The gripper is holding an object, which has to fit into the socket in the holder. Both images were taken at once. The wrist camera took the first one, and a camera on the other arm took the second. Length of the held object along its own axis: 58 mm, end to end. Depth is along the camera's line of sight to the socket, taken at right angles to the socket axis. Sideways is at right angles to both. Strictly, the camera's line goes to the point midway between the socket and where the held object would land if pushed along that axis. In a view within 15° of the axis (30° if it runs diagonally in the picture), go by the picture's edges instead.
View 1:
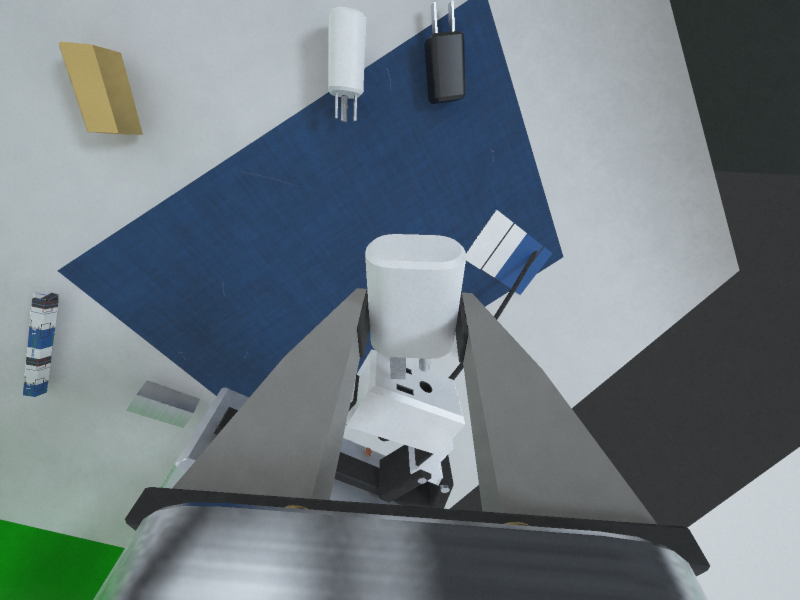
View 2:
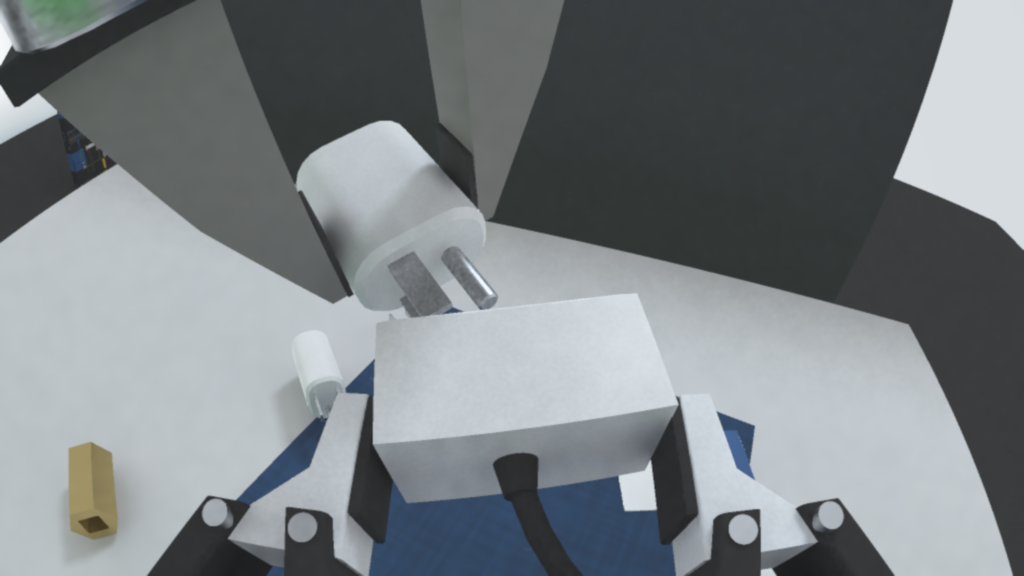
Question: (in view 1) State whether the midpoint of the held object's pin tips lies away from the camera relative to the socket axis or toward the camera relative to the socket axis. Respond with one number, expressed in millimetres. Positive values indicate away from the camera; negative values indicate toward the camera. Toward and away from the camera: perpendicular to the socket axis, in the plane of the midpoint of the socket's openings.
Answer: -2.6
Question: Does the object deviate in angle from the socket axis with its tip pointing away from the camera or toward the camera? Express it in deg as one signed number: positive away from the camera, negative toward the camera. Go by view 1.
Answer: 19
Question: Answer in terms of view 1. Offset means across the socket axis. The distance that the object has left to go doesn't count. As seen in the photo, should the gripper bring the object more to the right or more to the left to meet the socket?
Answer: It should bring it more to the right.
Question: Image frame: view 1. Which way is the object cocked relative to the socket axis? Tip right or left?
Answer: right
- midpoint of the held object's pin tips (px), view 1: (410, 367)
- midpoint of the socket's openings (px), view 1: (414, 382)
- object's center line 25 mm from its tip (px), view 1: (412, 323)
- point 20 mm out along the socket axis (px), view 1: (437, 350)
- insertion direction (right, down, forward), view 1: [-0.46, 0.78, 0.42]
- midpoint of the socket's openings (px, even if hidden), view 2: (497, 342)
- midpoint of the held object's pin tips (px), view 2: (465, 317)
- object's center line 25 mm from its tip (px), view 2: (408, 240)
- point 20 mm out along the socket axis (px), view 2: (487, 269)
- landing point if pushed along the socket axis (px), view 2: (468, 345)
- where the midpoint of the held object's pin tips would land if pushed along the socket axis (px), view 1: (403, 378)
